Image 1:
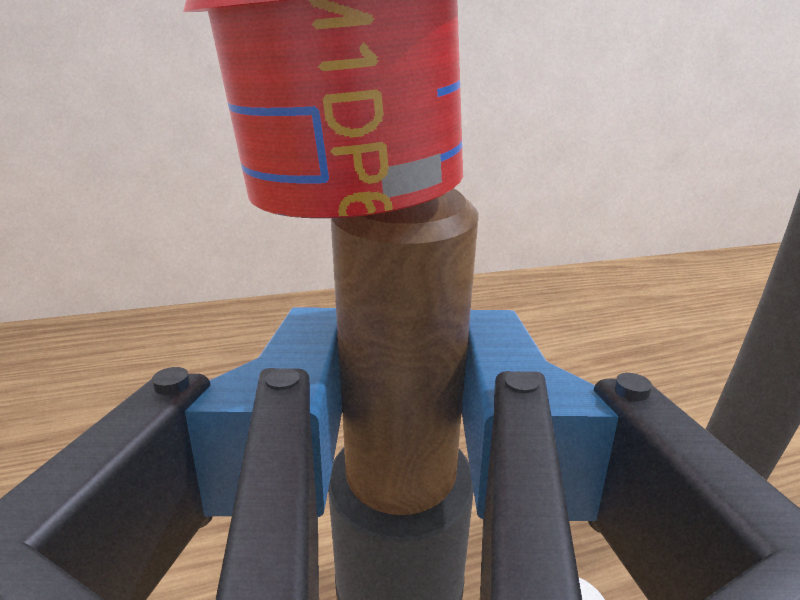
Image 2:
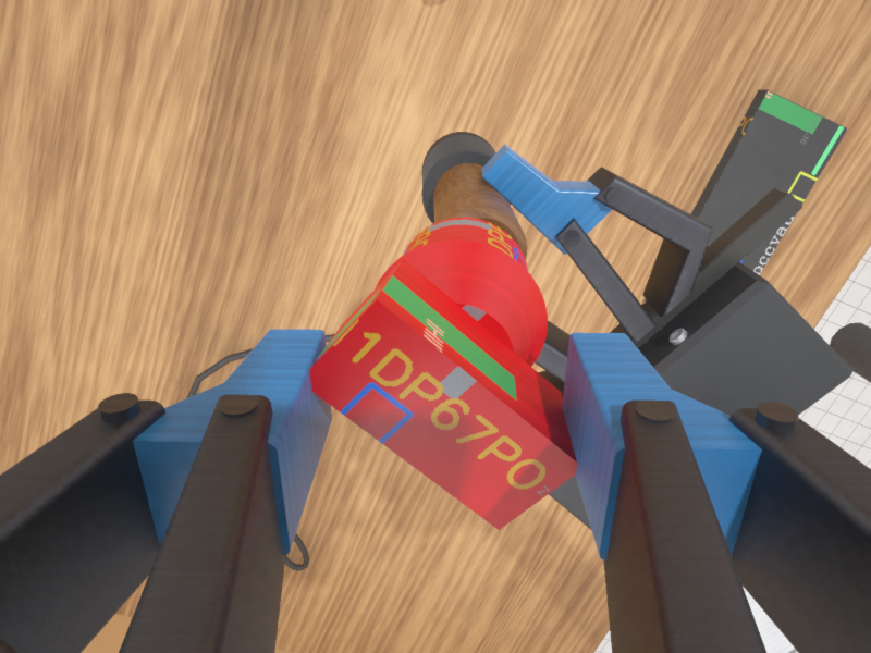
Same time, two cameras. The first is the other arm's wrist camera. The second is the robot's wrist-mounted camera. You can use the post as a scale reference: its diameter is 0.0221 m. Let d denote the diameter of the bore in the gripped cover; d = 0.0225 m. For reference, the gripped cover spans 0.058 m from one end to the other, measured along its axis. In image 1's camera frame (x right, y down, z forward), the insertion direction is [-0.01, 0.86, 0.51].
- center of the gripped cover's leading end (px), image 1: (356, 182)
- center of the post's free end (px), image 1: (404, 199)
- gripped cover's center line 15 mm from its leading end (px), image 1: (343, 72)
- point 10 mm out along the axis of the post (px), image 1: (405, 130)
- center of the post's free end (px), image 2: (482, 255)
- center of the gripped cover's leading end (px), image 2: (463, 279)
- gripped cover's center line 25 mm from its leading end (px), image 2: (456, 327)
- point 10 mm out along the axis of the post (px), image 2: (486, 269)
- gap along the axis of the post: 3 mm
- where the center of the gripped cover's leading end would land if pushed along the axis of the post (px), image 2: (462, 276)
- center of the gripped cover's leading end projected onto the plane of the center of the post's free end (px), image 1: (357, 198)
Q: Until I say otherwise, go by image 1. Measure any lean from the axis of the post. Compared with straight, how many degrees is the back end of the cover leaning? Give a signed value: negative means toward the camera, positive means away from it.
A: +4°
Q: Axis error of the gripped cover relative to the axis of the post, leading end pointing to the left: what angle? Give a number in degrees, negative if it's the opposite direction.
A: -5
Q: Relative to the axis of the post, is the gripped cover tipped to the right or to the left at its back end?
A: left
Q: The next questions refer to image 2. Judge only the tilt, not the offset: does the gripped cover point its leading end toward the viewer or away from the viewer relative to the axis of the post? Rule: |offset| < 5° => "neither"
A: neither
